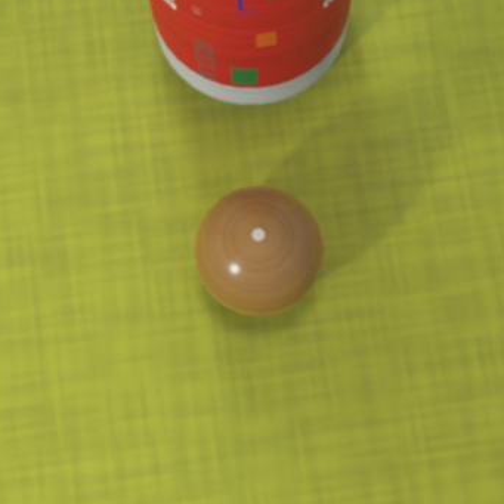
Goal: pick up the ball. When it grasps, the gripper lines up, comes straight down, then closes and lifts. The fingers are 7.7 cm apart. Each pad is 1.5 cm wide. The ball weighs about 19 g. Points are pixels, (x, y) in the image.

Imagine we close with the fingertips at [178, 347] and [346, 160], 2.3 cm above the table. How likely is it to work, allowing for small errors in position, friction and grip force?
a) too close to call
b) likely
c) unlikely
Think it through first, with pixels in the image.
Way in: clear.
The fingers overlap it by 1.7 cm from their tips.
Width at the pads: 3.8 cm
Once gripped, the pads press on it about 10° from head-on.
Weight: about 19 g
Center of mass: [258, 250], 0.2 cm horizontally from the middle of where it's gripped
The pads can hold that.
Answer: b
